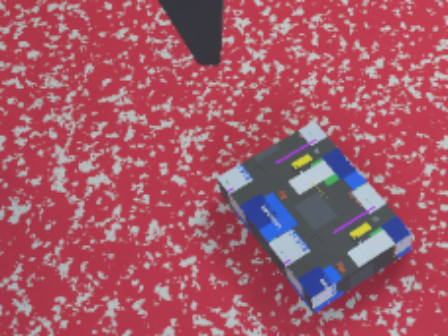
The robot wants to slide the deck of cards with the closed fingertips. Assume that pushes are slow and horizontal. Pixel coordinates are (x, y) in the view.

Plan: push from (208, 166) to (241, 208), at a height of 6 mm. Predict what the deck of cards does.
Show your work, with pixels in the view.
In the view, it goes mostly down.
The center of mass is at (314, 213).
The push's line passes left of the center of mass.
Pushing down, left of the center of mass, turns it counterclockwise.
Answer: It slides, and turns counterclockwise by about 15° (seen from above).
